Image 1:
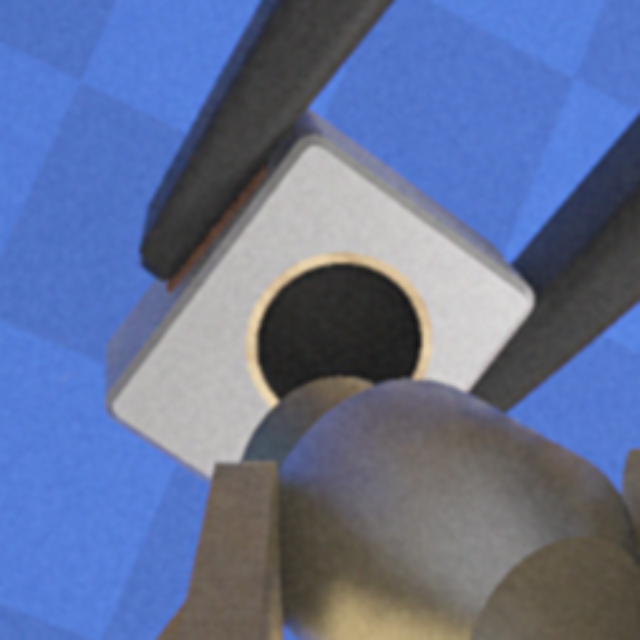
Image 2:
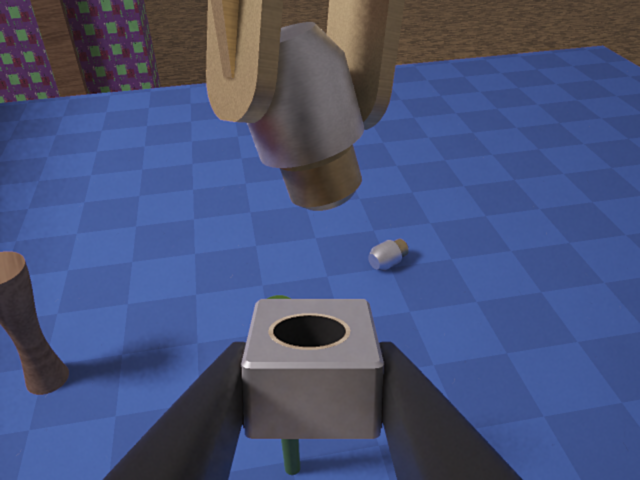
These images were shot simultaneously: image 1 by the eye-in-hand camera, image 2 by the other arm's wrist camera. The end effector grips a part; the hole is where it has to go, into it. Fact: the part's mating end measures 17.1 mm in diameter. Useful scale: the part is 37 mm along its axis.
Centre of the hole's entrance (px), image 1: x=339, y=343
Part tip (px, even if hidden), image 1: x=313, y=463
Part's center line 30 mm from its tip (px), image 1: x=503, y=601
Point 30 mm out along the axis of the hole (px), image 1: x=380, y=447
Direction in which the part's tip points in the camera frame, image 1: [-0.48, -0.18, 0.86]
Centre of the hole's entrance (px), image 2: x=309, y=330
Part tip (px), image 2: x=329, y=197
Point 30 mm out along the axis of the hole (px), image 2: x=309, y=209
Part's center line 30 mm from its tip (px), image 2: x=289, y=71
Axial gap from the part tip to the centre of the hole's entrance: 31.7 mm
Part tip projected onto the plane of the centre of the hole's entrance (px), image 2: x=327, y=323
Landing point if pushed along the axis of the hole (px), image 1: x=281, y=350

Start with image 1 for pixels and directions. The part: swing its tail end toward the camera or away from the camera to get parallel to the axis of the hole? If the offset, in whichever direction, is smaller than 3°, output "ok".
Toward

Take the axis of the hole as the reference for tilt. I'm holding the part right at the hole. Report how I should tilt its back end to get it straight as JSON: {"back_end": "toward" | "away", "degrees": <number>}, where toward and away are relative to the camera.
{"back_end": "toward", "degrees": 7}

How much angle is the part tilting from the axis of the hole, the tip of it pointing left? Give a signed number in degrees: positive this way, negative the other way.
20

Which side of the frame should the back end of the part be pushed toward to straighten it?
Left
